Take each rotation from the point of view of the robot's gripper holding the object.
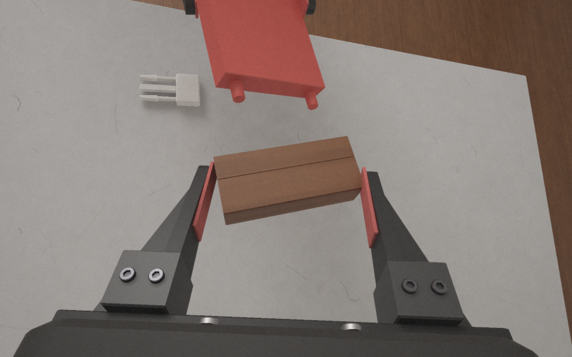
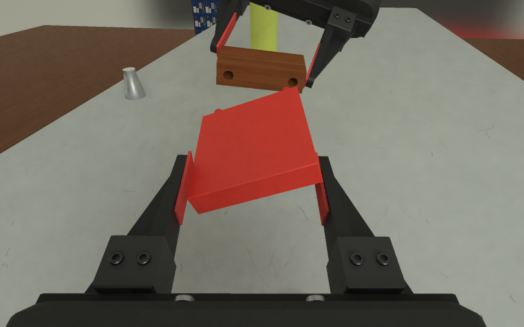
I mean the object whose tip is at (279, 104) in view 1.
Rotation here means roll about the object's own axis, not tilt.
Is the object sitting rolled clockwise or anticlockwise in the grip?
anticlockwise
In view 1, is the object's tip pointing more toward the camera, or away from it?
toward
